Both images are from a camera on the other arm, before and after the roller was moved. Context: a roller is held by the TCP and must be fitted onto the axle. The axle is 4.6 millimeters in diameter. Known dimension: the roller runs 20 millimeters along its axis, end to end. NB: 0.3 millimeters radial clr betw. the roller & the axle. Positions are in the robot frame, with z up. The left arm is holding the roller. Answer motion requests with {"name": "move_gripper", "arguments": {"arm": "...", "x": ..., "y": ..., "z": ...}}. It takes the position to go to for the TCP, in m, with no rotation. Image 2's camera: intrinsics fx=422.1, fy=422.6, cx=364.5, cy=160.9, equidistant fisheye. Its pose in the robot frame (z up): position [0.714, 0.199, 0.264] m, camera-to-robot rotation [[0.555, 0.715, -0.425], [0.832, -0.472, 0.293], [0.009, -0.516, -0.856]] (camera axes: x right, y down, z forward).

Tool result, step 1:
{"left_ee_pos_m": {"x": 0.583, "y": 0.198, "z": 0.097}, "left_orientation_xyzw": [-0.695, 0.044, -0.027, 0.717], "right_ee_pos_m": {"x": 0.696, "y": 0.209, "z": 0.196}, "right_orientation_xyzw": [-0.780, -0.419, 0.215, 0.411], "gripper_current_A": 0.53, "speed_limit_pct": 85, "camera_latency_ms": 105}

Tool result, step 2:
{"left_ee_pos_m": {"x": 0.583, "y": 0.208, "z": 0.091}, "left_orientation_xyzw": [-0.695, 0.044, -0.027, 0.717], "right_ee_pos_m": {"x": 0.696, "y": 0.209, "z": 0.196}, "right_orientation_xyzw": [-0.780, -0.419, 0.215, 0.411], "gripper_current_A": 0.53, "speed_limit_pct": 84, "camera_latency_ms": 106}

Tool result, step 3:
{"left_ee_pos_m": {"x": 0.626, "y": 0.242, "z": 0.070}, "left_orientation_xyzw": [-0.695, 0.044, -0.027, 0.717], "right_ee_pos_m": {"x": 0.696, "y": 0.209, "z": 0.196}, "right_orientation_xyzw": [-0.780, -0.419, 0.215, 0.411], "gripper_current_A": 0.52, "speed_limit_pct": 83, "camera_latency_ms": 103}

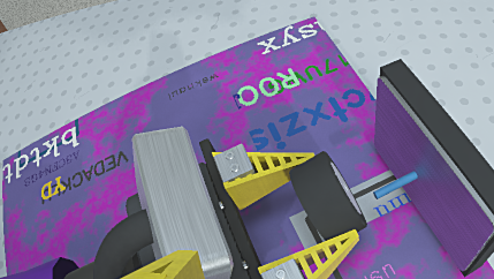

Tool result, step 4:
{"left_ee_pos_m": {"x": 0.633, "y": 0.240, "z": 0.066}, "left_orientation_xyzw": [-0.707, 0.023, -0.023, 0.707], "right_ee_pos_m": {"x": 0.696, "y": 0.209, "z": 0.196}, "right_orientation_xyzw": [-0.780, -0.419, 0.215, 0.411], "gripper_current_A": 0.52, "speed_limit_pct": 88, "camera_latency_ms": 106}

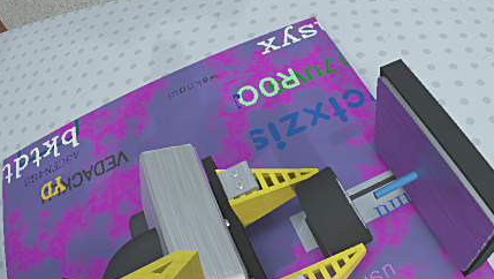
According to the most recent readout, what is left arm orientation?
[-0.707, 0.023, -0.023, 0.707]
